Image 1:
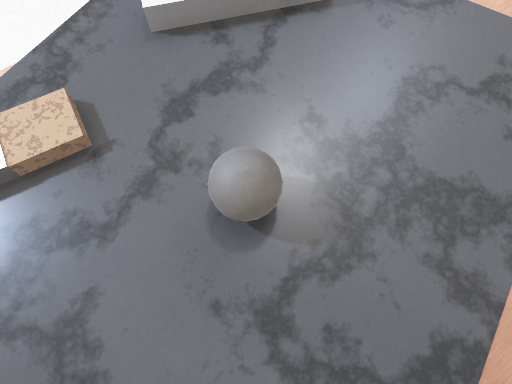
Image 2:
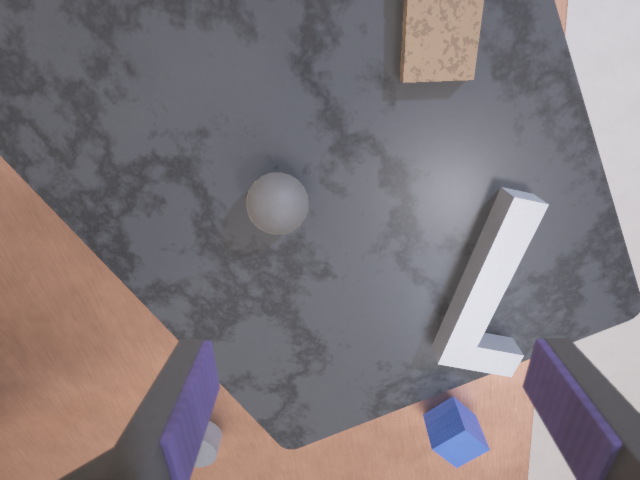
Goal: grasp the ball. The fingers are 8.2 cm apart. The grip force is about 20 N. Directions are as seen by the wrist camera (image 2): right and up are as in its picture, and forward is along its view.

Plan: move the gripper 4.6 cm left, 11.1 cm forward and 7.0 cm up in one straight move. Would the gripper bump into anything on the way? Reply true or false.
false

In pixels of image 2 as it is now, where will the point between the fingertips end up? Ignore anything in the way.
[260, 171]

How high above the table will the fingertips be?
4.7 cm

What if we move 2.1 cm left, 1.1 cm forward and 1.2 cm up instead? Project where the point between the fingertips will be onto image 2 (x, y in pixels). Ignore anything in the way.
[292, 308]

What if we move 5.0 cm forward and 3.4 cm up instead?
[353, 235]

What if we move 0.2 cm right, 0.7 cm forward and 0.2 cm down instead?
[373, 362]

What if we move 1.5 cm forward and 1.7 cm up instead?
[363, 291]

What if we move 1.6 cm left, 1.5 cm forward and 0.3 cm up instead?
[311, 338]

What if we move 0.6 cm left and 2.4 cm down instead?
[346, 455]

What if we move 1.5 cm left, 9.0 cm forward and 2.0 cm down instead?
[317, 345]
